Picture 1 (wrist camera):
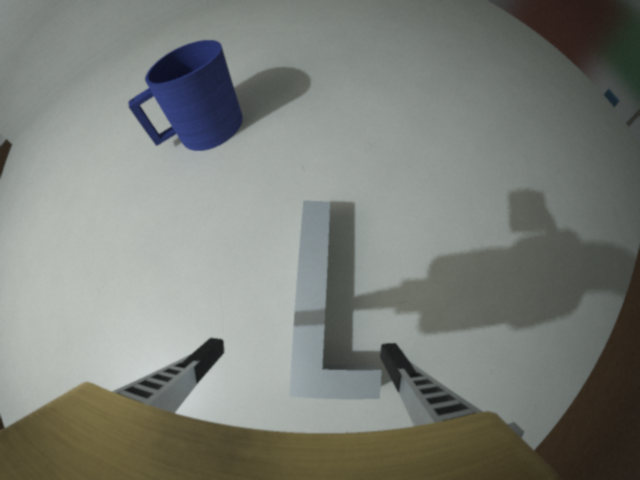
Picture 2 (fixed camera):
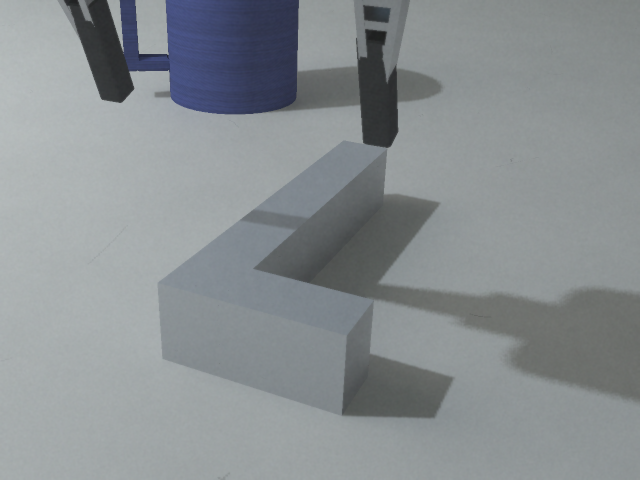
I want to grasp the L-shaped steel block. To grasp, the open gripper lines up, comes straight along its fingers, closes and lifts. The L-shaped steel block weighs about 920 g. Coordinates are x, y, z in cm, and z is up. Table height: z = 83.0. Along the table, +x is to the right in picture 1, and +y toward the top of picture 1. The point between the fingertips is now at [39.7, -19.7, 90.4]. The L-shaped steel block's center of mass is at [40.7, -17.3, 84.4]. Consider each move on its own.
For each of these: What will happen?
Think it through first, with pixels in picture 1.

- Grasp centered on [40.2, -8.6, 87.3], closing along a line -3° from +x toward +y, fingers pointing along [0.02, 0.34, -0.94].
Open fingertips: [258, 192] and [368, 197]
Their height above the table: 4.3 cm
Way in: clear.
Between the pads: nothing. They close 1.4 cm short of it.
Answer: The fingers miss it, and close on air.

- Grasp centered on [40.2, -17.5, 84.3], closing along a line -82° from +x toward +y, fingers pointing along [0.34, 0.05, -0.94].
Open fingertips: [306, 265] and [320, 372]
Their height above the table: 1.3 cm
Way in: a finger hits the L-shaped steel block at [307, 378].
Answer: A finger hits the L-shaped steel block on the way in.

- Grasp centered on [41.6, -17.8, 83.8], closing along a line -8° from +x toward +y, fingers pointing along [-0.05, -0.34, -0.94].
Open fingertips: [278, 313] and [383, 326]
Their height above the table: 0.8 cm
Way in: clear.
The fingers overlap it by 2.3 cm from their tips.
Width at the pads: 2.1 cm
Once gripped, the pads press on it head-on.
Weight: about 920 g
Center of mass: [319, 315]
The pads can hold that.
Answer: It's held firmly, and lifts cleanly.

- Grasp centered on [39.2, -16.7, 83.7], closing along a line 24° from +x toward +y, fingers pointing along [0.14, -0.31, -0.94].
Open fingertips: [252, 326] and [349, 286]
Their height above the table: 0.7 cm
Way in: clear.
The fingers overlap it by 2.4 cm from their tips.
Width at the pads: 2.8 cm
Once gripped, the pads press on it about 20° from head-on.
Weight: about 920 g
Center of mass: [319, 315]
That's more twist than the pads can resist.
Answer: It swings in the fingers, since they grip too far from its center of mass.

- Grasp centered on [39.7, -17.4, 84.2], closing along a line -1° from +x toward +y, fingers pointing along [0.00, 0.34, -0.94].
Open fingertips: [253, 314] and [361, 316]
Their height above the table: 1.2 cm
Way in: clear.
The fingers overlap it by 1.9 cm from their tips.
Width at the pads: 2.1 cm
Once gripped, the pads press on it head-on.
Weight: about 920 g
Center of mass: [319, 315]
The pads can hold that.
Answer: It's held firmly, and lifts cleanly.
